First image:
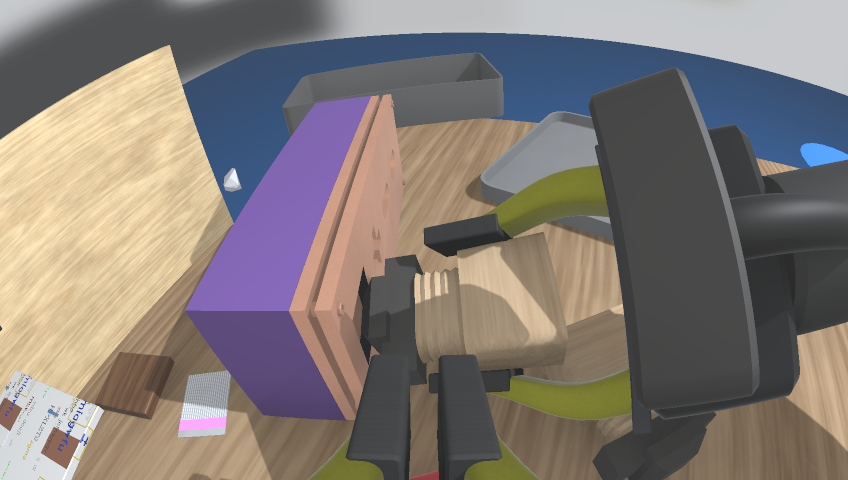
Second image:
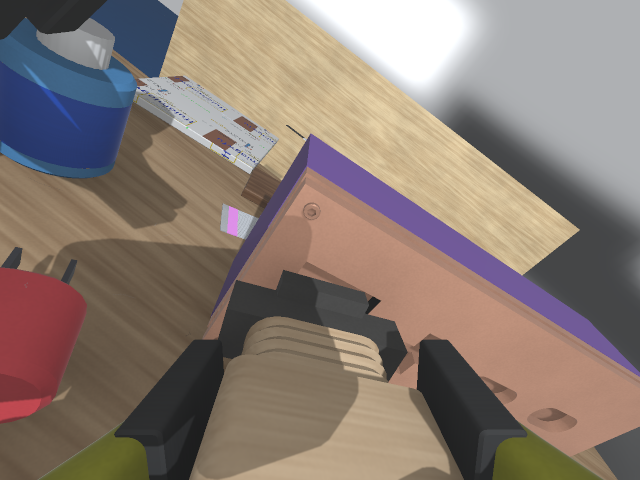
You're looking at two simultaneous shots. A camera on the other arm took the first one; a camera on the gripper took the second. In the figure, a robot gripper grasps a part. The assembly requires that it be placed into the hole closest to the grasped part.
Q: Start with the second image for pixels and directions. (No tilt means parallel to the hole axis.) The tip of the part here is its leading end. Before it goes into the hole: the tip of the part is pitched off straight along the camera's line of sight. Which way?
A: Away from the lens
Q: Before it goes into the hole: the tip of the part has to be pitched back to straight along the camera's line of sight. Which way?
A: Toward the lens
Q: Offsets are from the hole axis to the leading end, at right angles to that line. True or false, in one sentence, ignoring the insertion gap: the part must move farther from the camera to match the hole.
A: True, it must move farther from the camera.
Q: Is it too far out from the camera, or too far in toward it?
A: Too far in toward the camera, 5 mm.
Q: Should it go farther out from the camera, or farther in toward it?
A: Farther out from the camera, 5 mm.
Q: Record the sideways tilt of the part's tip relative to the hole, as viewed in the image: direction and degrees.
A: Left, 4°
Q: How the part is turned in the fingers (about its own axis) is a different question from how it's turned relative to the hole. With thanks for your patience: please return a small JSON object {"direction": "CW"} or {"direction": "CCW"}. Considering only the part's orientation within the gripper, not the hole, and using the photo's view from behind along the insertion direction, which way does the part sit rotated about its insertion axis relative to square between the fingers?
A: {"direction": "CW"}
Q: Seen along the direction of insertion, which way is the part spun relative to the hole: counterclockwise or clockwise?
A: It's spun counterclockwise.
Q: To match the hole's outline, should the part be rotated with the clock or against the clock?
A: with
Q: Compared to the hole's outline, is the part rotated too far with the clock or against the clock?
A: against
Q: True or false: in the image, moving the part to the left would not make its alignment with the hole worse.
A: False
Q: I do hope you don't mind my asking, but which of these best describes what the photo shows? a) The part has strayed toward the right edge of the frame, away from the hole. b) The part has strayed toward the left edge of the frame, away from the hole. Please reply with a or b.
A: b
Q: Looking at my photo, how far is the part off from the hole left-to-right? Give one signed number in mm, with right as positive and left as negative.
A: -4 mm
